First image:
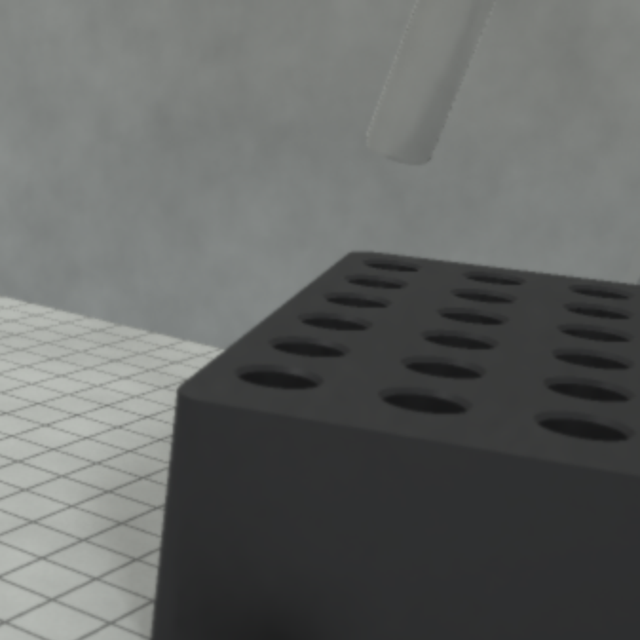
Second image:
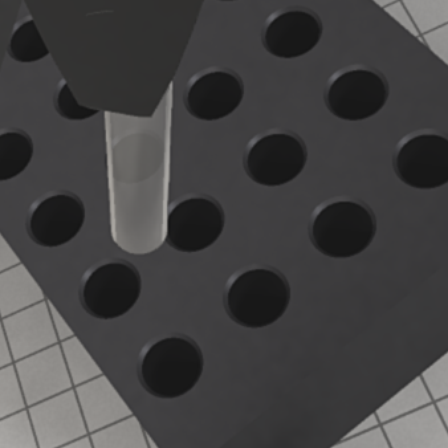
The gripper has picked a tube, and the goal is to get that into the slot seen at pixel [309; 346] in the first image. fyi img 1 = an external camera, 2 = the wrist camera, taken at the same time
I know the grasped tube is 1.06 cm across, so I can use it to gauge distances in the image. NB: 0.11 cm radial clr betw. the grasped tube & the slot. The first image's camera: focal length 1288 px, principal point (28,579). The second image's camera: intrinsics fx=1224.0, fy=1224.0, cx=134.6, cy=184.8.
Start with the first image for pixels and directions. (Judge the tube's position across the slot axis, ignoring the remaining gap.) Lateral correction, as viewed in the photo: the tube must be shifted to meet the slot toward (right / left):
Left
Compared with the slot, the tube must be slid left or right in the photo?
Left
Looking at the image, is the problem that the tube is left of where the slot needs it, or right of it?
It's right of it.
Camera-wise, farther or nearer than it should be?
Nearer
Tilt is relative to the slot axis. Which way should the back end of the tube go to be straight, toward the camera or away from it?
Away from the camera, by 12°.
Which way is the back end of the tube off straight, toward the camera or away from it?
Toward the camera, by 12°.
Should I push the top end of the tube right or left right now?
Left
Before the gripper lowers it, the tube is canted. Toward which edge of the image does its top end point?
Right
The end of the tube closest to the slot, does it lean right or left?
It leans left.
